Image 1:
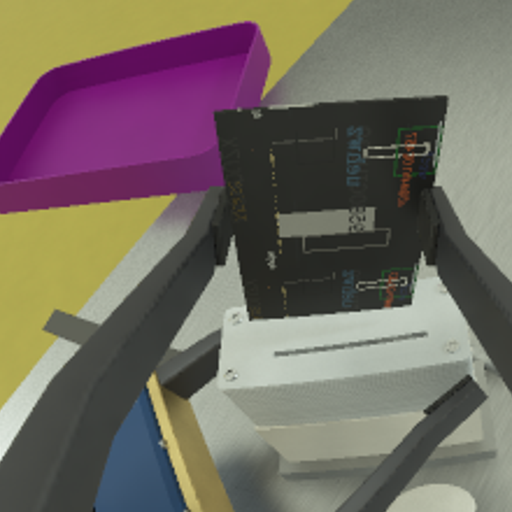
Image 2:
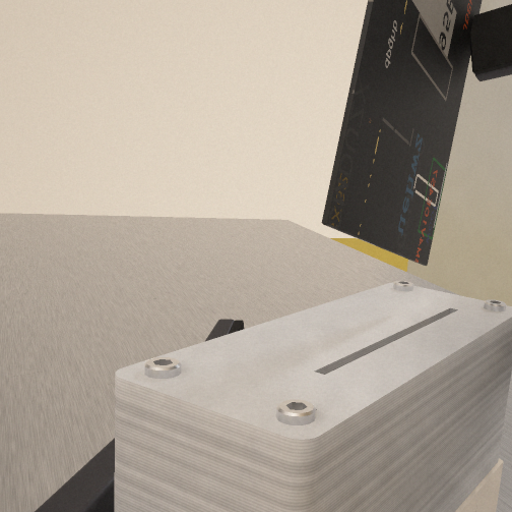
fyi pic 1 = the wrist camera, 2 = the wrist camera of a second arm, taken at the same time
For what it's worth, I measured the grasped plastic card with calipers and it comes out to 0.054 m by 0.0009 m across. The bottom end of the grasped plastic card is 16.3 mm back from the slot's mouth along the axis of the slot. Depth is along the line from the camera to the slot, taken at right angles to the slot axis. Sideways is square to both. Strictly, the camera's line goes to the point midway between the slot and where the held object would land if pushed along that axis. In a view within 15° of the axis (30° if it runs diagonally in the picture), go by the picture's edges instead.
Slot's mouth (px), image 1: (348, 345)
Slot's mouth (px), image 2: (399, 335)

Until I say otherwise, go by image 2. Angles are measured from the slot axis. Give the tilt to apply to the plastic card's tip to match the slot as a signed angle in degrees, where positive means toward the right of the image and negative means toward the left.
+6°

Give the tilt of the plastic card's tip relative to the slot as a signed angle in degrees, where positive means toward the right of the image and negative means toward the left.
-6°
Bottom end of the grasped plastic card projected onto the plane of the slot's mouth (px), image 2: (376, 333)
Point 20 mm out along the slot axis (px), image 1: (334, 316)
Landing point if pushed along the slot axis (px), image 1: (342, 336)
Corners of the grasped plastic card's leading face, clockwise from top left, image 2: (325, 225), (330, 226), (425, 265), (421, 264)
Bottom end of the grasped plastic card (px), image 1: (330, 313)

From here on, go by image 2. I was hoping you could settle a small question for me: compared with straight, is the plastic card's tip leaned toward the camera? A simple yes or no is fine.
Yes

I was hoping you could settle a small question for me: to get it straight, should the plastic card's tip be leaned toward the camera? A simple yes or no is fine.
No

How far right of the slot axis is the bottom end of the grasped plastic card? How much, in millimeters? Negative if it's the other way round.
-4

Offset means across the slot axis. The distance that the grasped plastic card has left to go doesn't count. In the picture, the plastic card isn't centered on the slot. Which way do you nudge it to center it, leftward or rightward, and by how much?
Rightward, 4 mm
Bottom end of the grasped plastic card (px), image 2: (384, 249)
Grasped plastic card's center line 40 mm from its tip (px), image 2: (428, 39)

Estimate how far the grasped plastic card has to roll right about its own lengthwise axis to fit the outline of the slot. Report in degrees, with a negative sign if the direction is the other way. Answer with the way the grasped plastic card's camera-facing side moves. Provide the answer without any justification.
-6

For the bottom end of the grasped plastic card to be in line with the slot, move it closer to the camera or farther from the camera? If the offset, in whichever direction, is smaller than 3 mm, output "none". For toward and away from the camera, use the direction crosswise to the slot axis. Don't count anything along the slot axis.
none
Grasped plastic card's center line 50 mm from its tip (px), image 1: (332, 211)
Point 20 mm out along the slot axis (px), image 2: (410, 232)

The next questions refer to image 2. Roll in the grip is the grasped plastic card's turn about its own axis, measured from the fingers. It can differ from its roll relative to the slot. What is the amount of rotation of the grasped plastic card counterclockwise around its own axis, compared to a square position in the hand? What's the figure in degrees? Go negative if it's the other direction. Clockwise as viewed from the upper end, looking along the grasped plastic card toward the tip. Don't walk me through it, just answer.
6
